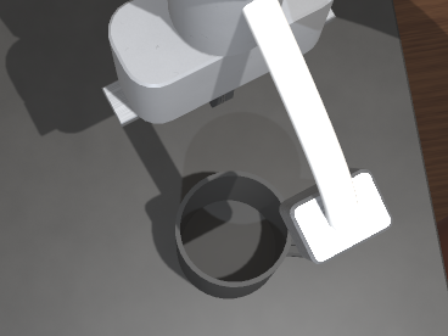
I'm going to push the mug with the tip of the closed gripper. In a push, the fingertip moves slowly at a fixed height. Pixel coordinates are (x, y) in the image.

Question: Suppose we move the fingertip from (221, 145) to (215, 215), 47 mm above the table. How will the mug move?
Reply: It slides, and turns counterclockwise by about 25° (seen from above).

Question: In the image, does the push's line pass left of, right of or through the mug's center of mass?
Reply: Left of it
